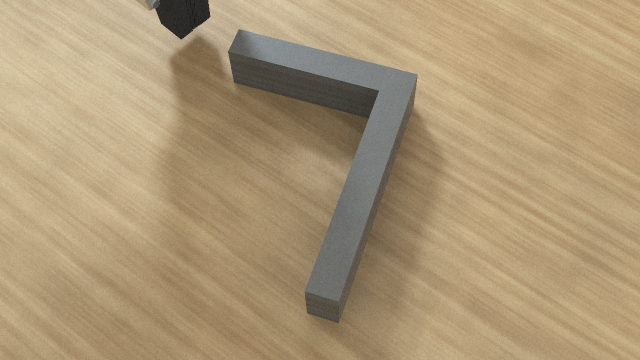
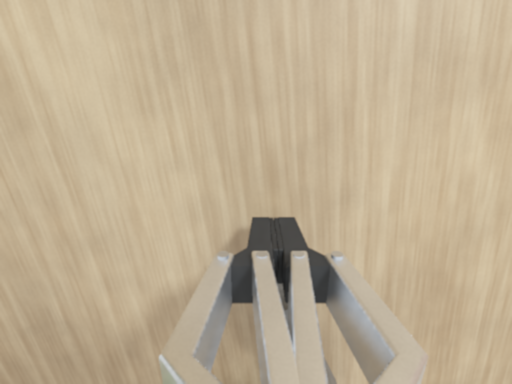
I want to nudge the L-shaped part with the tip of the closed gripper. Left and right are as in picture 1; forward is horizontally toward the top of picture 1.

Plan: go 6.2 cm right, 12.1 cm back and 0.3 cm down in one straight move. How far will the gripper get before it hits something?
About 3.4 cm
